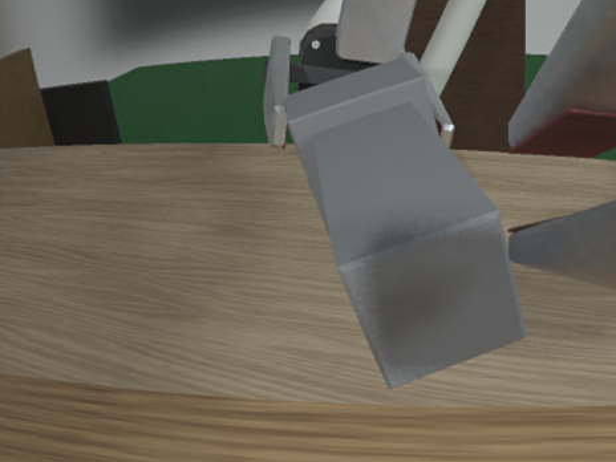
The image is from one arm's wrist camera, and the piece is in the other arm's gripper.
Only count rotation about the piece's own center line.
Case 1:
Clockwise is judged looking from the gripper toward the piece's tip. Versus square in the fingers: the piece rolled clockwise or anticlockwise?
clockwise
